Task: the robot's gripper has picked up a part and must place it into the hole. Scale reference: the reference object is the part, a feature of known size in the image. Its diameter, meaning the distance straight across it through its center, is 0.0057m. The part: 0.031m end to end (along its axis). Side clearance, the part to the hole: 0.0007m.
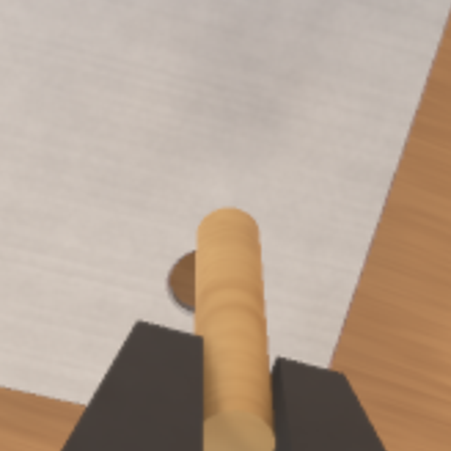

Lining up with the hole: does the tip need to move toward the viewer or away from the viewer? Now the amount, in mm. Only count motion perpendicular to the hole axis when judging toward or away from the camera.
away, 10.6 mm

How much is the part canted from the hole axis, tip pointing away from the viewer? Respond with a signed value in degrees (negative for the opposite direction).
0
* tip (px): (228, 236)
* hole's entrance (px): (205, 284)
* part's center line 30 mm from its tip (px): (233, 438)
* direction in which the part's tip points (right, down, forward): [-0.08, -0.25, 0.96]
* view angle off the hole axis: 29 degrees
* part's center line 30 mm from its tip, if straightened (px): (233, 438)
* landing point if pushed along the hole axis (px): (226, 184)
